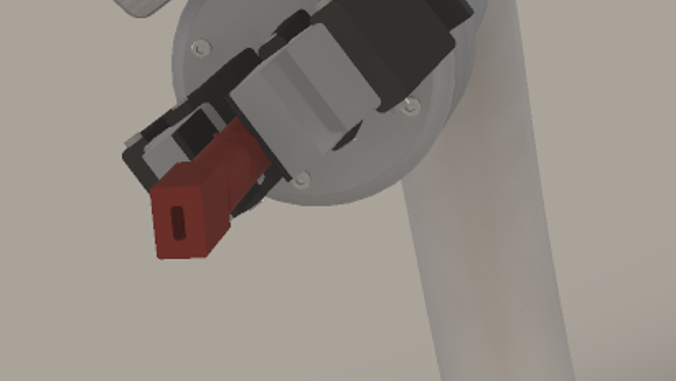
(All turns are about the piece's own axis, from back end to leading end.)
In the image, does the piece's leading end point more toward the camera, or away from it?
Toward
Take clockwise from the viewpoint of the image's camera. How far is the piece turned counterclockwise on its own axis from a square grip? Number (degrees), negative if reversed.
-32
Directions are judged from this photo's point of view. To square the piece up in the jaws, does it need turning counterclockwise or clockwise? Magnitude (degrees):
Counterclockwise, 32°
